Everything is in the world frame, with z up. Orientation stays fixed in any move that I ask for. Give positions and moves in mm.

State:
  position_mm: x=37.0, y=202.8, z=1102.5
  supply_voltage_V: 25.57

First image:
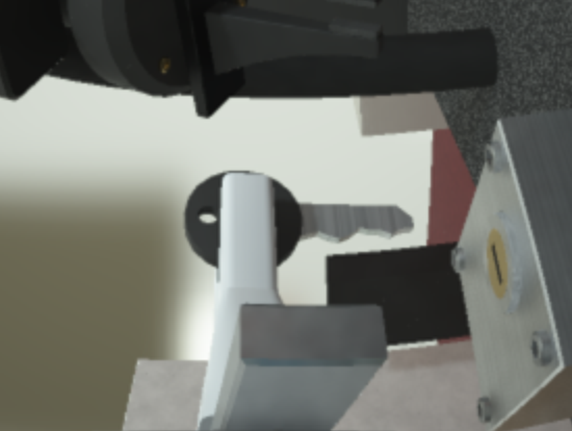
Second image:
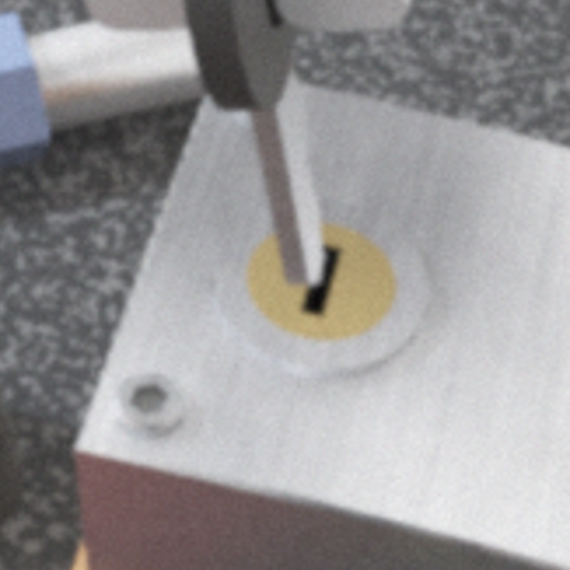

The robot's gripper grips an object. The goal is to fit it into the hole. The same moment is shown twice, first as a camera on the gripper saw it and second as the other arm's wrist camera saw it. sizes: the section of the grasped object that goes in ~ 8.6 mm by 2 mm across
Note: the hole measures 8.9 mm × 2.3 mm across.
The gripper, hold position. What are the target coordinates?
x=37.0, y=202.8, z=1102.5
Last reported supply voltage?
25.57 V
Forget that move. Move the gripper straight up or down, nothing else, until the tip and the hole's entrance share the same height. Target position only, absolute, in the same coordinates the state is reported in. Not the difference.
x=37.0, y=202.8, z=1086.6
